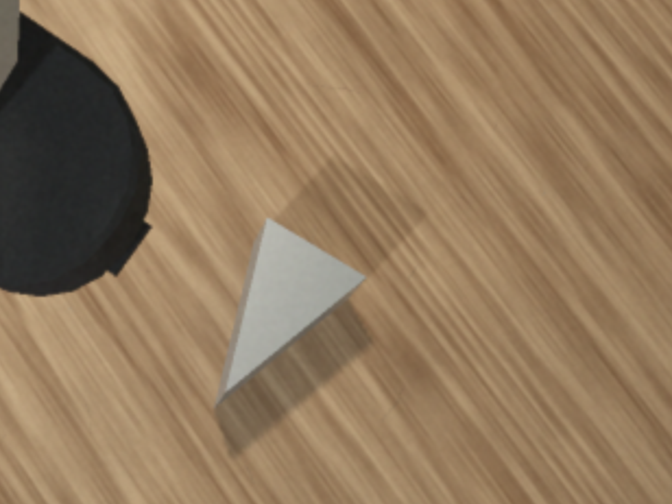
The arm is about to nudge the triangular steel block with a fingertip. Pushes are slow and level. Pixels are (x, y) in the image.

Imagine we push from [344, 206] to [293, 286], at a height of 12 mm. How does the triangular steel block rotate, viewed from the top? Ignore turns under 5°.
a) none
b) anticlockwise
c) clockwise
a
